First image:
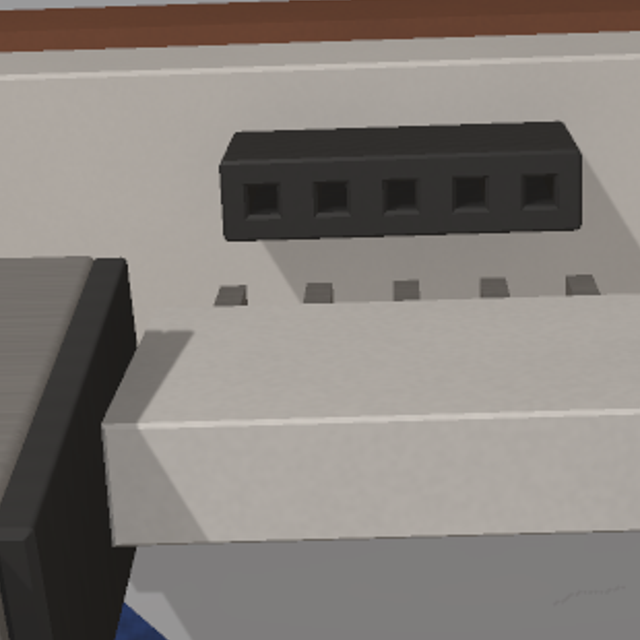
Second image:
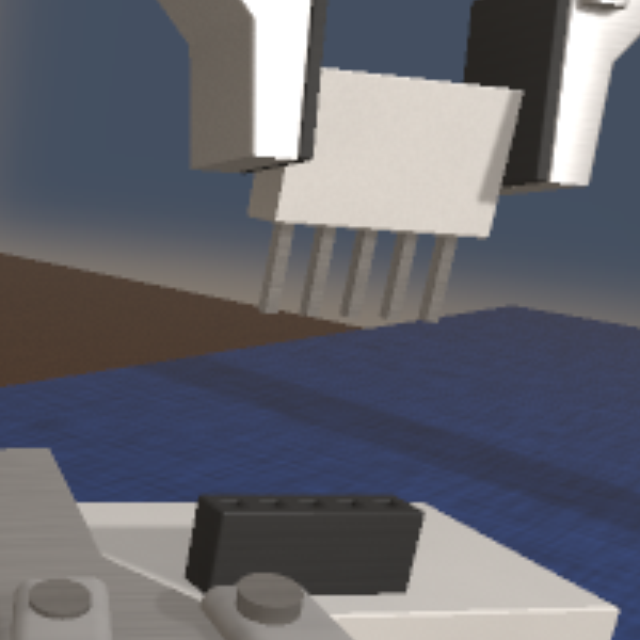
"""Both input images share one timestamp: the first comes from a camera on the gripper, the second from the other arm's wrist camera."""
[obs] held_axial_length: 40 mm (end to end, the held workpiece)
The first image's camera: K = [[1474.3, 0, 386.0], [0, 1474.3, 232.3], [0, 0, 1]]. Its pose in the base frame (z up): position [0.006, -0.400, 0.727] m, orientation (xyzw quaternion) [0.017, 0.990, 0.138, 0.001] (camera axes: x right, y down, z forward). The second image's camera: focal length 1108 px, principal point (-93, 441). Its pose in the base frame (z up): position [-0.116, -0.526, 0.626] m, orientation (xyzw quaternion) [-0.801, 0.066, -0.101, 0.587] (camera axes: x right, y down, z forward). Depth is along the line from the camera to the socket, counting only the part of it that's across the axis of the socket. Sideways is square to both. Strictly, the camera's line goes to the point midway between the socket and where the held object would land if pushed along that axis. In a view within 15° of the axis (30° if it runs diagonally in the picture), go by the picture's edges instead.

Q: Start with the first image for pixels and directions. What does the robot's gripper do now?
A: It's lined up and straight, so slide it straight in.

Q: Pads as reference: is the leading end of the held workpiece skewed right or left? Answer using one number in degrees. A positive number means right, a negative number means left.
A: 0.0
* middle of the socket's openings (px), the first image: (401, 196)
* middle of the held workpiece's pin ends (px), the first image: (406, 292)
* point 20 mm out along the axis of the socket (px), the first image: (403, 245)
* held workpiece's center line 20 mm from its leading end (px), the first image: (408, 371)
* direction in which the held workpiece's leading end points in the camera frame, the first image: [0.00, -0.27, 0.96]
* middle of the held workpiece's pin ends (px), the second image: (349, 316)
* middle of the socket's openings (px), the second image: (312, 502)
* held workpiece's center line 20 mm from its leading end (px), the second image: (373, 200)
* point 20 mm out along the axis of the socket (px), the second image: (333, 397)
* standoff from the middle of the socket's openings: 3.46 cm
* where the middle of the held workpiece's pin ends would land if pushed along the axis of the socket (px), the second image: (311, 502)
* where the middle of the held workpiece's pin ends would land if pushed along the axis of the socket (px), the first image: (401, 198)

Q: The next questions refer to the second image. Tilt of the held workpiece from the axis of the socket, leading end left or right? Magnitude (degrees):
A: 0.3° left
